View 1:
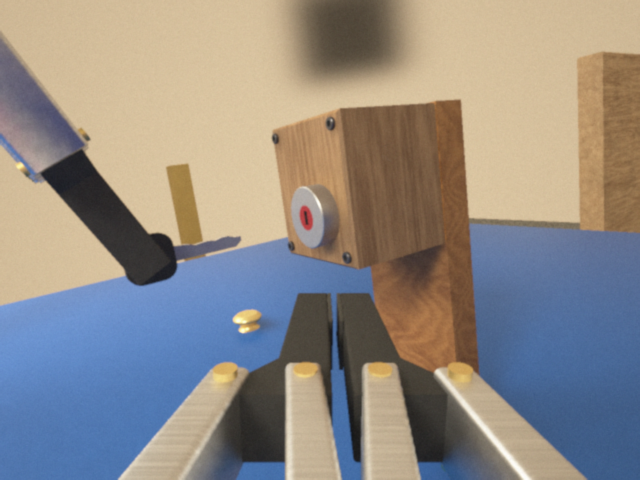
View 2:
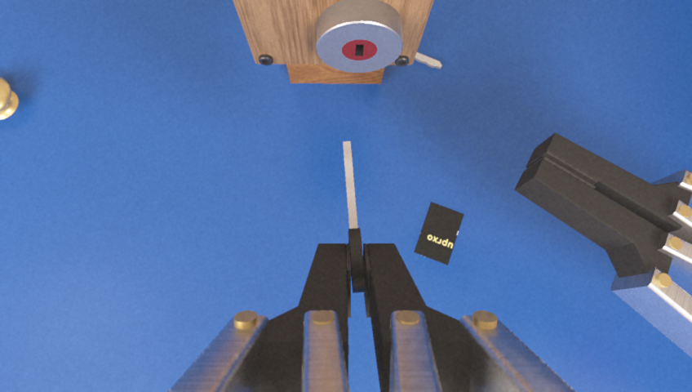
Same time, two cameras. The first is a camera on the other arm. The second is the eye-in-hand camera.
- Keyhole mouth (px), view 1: [306, 218]
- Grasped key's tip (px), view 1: [239, 237]
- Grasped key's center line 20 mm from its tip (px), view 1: [197, 247]
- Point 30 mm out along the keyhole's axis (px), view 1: [249, 230]
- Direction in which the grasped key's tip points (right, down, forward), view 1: [0.80, -0.21, 0.57]
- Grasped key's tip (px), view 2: [346, 142]
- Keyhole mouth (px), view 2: [359, 50]
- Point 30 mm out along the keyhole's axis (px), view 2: [360, 129]
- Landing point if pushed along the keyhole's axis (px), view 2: [346, 55]
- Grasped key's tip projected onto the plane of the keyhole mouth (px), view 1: [302, 224]
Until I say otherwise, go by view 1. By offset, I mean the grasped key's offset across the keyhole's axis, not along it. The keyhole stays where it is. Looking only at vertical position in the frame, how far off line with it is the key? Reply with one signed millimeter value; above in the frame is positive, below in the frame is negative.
-3 mm
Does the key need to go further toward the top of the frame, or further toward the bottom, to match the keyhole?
Further toward the top
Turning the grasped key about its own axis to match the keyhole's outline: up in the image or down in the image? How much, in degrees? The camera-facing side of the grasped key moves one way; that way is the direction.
1° down
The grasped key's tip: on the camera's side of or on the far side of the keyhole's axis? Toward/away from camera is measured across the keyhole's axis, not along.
Far side
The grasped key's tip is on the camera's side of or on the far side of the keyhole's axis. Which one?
Far side
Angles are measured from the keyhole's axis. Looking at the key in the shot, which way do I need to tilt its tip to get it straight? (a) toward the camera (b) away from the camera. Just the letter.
a
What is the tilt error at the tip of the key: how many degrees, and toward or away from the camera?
4° away from the camera
